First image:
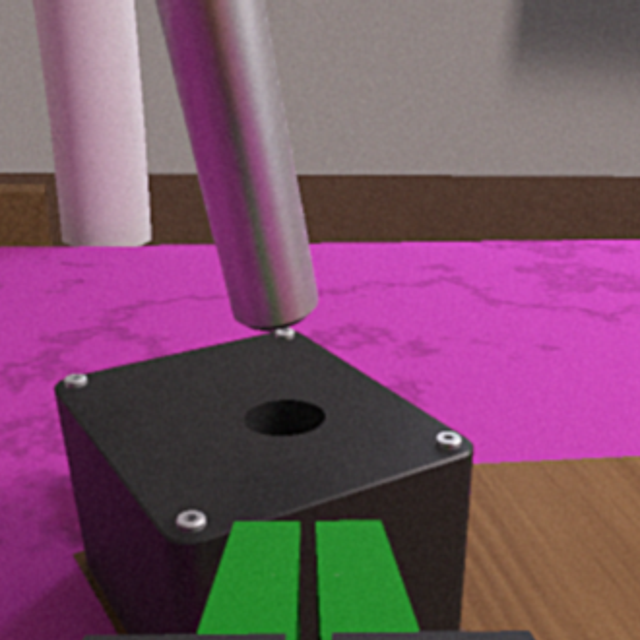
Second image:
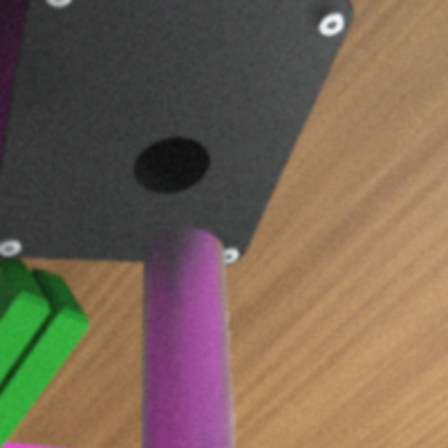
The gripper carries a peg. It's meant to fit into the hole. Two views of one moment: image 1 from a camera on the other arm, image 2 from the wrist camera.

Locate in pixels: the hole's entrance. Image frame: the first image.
(284, 417)
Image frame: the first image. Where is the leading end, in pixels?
(277, 315)
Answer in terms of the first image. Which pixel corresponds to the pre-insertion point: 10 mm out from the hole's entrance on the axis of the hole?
(282, 376)
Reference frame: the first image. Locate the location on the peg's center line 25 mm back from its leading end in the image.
(252, 197)
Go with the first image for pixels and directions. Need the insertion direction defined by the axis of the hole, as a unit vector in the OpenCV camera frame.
[0.02, 0.87, 0.50]
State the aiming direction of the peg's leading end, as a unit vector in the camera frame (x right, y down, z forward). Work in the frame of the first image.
[0.16, 0.80, 0.57]
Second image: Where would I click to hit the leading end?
(183, 249)
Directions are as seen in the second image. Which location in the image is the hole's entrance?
(171, 166)
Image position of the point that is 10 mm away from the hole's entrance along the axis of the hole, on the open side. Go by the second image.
(179, 196)
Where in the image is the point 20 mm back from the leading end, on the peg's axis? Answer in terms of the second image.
(185, 319)
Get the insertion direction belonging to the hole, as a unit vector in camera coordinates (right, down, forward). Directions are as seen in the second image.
[-0.17, -0.80, 0.58]
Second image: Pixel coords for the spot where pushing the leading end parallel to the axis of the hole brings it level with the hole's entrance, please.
(164, 170)
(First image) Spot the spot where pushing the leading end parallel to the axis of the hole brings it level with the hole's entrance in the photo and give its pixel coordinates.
(282, 421)
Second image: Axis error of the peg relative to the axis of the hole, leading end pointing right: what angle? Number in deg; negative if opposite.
9
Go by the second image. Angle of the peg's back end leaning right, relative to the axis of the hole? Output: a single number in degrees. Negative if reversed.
-9
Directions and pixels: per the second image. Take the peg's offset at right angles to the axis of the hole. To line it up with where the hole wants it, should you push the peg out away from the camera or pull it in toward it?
Pull in
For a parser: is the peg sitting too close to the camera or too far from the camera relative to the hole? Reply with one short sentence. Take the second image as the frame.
It is too far from the camera.
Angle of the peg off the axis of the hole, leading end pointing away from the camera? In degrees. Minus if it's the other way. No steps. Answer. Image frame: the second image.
4
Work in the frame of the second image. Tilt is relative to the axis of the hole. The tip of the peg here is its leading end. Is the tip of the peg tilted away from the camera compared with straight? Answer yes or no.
yes
